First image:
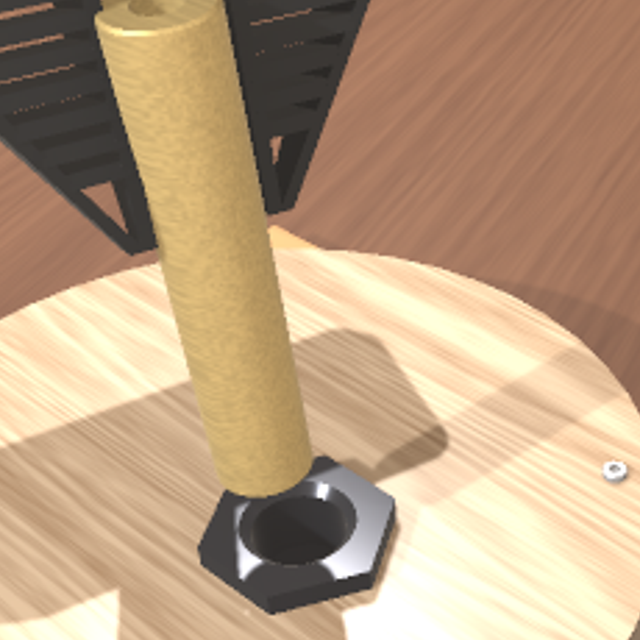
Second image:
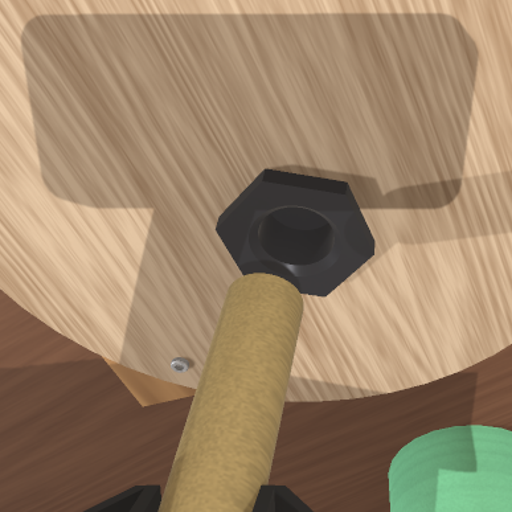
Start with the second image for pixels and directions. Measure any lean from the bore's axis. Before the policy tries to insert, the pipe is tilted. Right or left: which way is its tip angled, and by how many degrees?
Right, 2.4 degrees
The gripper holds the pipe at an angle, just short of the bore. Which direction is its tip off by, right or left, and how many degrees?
Right, 2.4 degrees
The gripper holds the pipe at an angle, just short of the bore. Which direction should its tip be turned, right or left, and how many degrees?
Left, 2.4 degrees
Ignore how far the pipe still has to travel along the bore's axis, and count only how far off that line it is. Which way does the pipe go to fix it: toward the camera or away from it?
Toward the camera, 2.0 mm.
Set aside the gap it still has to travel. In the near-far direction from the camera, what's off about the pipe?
It's too far from the camera.
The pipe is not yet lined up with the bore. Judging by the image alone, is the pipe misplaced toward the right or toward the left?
Toward the left
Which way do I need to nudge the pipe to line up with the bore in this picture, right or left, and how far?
Right, 3.7 mm
